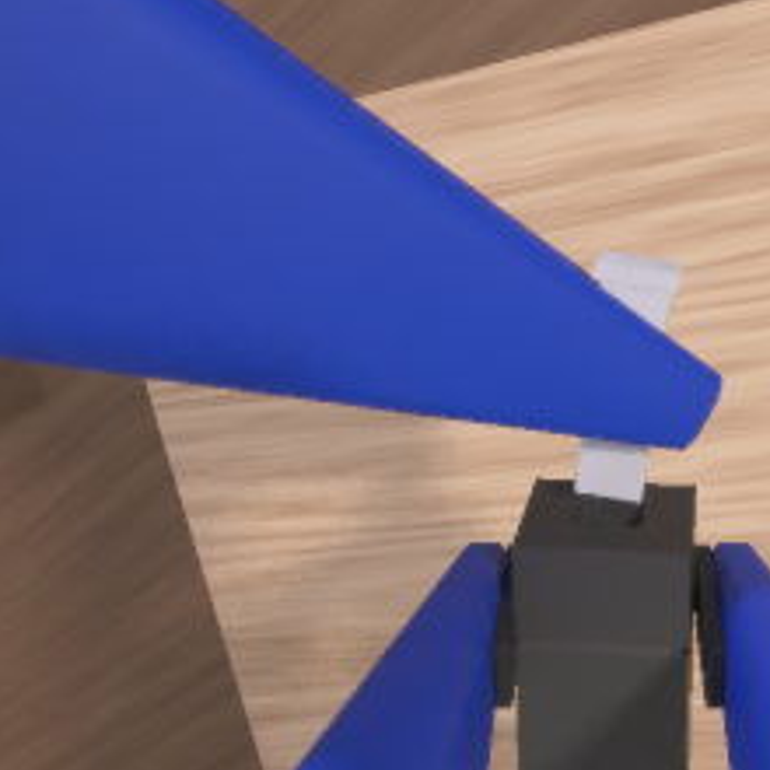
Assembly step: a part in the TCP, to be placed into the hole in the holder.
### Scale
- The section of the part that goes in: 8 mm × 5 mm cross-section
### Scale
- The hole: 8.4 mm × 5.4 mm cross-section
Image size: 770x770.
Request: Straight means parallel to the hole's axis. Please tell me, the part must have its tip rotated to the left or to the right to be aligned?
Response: To the right.

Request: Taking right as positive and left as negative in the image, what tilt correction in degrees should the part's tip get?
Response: 7°

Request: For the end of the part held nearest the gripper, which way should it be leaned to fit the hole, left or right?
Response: left

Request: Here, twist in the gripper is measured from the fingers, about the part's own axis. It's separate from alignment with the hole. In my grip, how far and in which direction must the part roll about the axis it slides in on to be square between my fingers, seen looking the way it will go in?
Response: 30° counterclockwise

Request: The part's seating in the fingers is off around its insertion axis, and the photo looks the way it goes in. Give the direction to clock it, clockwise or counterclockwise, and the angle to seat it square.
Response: counterclockwise, 30°

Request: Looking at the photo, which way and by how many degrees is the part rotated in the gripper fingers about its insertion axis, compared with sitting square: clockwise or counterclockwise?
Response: clockwise, 30°
